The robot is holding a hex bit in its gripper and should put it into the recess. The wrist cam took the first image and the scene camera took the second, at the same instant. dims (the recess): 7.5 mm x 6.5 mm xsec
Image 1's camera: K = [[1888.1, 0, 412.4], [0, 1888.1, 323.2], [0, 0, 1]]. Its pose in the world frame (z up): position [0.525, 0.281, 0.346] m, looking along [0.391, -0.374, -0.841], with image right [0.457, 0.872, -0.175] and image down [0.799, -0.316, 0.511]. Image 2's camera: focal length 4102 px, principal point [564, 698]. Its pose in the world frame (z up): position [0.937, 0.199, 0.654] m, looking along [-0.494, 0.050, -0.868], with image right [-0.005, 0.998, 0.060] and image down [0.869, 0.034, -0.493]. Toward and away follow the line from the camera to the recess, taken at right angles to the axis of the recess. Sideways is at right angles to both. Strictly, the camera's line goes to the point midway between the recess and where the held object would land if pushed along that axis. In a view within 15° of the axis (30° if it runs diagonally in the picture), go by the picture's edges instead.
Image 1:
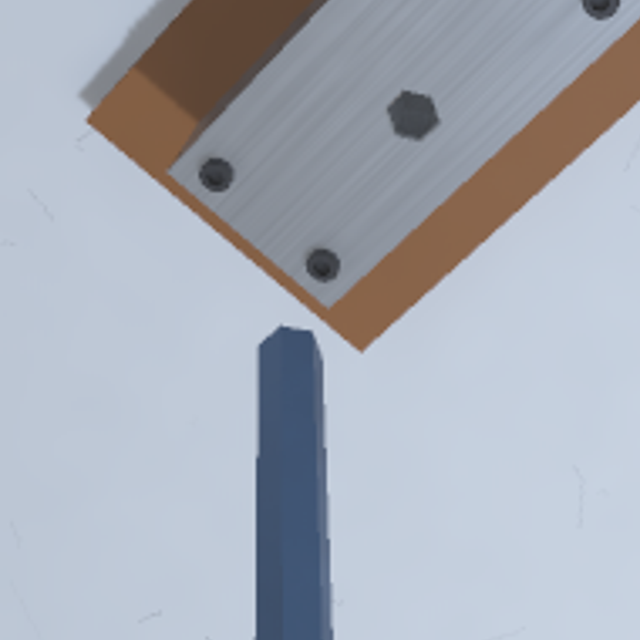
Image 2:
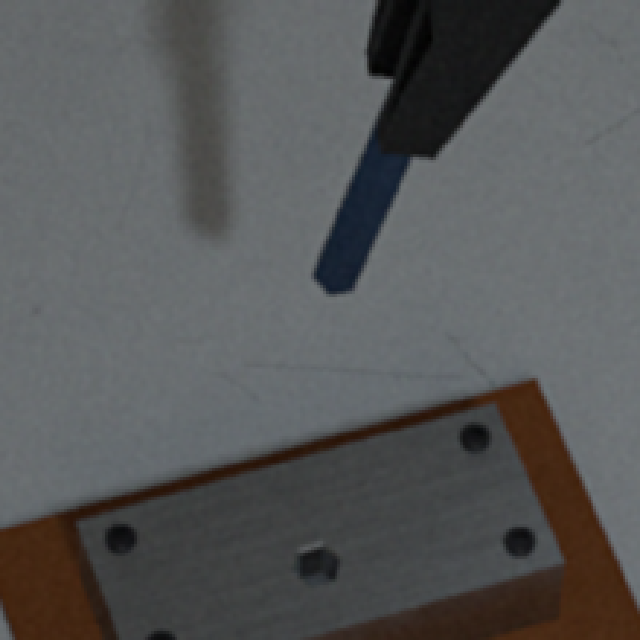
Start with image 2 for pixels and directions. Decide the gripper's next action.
Tilt the hex bit's back end 10 deg left and 10 deg away from the camera, pivoting on its tip. Twist it 4 deg counterclockwise, as seen from its back end. Move the hex bit 1.9 mm left and 4.8 mm toward the camera. Then guide it straight in.
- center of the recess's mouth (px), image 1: [412, 116]
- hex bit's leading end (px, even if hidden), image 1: [290, 348]
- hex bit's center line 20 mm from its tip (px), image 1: [291, 469]
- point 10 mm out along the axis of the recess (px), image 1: [399, 147]
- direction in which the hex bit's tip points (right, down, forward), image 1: [-0.06, -0.58, 0.81]
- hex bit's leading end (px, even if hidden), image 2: [335, 275]
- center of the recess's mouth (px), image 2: [317, 564]
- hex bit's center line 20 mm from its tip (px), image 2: [361, 214]
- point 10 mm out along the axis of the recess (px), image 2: [317, 530]
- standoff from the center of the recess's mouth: 70.5 mm
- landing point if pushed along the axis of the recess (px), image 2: [329, 538]
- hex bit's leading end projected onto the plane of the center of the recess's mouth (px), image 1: [407, 82]
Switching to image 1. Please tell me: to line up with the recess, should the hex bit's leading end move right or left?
right
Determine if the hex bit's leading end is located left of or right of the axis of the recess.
left
